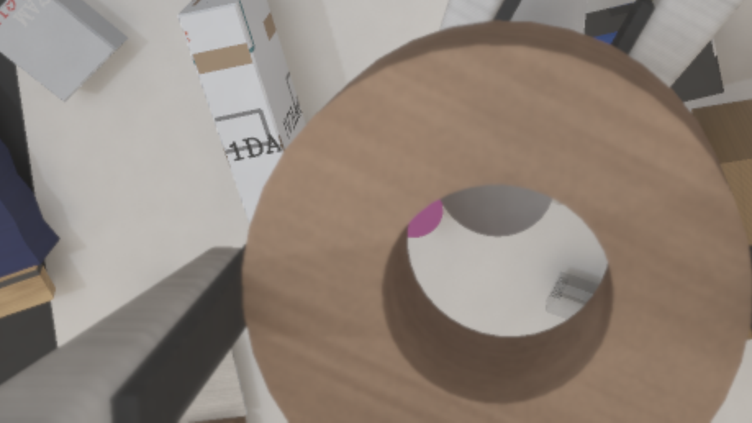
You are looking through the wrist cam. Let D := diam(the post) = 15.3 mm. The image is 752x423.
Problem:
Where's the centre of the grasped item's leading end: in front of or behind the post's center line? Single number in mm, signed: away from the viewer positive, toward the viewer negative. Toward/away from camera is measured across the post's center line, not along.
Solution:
2.0
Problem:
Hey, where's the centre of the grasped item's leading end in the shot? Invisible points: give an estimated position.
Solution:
(509, 240)
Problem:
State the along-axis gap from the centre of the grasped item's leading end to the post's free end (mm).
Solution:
10.7 mm
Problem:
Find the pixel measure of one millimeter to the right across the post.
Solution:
7.8
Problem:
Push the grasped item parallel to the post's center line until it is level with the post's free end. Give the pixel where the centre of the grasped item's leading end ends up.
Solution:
(517, 201)
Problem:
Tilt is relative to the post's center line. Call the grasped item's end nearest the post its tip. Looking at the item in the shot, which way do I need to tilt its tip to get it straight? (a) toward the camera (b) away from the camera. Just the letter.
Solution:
a
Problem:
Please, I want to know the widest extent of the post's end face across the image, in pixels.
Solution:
119 px
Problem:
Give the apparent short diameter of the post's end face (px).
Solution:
109 px
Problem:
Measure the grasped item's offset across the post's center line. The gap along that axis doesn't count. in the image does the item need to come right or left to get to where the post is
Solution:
left
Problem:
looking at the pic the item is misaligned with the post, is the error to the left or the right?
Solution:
to the right
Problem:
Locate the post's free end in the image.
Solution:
(495, 182)
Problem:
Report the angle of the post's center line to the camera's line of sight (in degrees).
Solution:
25°
